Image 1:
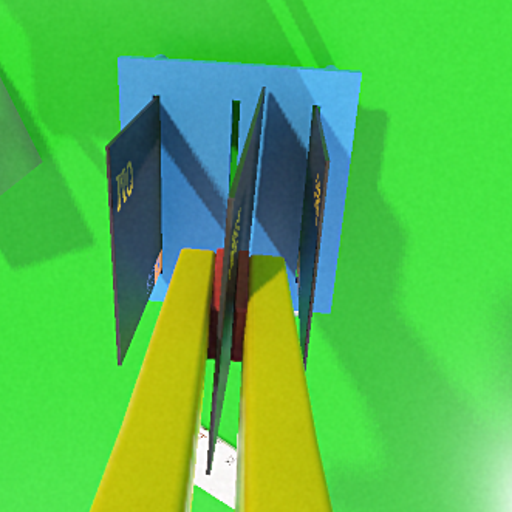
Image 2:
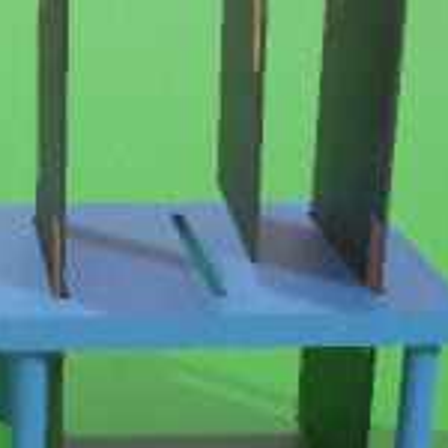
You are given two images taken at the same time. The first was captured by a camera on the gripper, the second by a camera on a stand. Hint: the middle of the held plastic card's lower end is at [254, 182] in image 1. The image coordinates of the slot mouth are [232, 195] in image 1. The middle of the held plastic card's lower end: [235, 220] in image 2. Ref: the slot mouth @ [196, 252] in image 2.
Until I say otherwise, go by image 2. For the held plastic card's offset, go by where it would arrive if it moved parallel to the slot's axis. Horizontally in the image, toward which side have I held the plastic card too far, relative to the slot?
The right.
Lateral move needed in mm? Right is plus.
-5.6 mm
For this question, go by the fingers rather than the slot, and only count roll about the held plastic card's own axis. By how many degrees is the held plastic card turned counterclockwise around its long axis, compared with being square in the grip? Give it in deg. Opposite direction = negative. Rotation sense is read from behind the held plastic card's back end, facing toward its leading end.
0
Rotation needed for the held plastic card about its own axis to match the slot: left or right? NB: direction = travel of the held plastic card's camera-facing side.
Right
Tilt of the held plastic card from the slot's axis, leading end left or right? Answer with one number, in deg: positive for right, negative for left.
1
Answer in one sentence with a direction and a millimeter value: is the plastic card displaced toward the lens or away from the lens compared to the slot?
It is displaced 6.3 mm away from the lens.
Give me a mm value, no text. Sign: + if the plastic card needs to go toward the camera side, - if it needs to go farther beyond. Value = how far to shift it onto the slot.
6.3
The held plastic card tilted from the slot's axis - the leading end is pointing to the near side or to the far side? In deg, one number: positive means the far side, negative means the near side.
1
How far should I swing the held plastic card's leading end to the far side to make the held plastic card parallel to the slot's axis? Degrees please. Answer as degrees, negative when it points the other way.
-1
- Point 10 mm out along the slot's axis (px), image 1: [229, 207]
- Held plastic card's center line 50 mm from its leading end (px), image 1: [238, 258]
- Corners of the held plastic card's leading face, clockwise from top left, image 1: [261, 91], [265, 91], [248, 262], [245, 262]
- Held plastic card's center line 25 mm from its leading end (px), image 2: [241, 45]
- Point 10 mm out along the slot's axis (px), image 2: [199, 183]
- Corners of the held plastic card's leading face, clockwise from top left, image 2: [217, 185], [223, 185], [256, 260], [250, 260]
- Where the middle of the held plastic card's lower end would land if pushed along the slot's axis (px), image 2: [234, 243]
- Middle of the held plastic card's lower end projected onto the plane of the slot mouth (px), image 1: [255, 179]
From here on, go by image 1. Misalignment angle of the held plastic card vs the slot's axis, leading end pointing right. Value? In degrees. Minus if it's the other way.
1
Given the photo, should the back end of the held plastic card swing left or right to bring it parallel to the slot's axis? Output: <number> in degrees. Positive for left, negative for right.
-1
